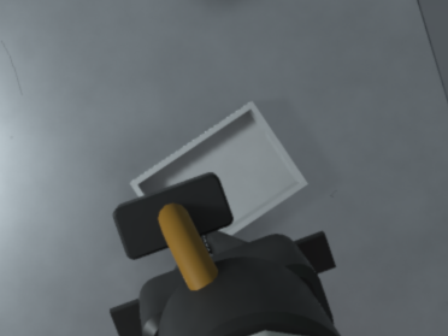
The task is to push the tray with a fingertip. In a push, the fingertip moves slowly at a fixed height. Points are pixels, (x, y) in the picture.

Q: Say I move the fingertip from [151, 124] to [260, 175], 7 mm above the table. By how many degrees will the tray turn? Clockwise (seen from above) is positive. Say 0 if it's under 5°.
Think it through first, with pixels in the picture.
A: In the picture, it goes mostly right.
The center of mass is at [217, 182].
The push's line passes above the center of mass.
Pushing right, above the center of mass, turns it clockwise.
Answer: 34
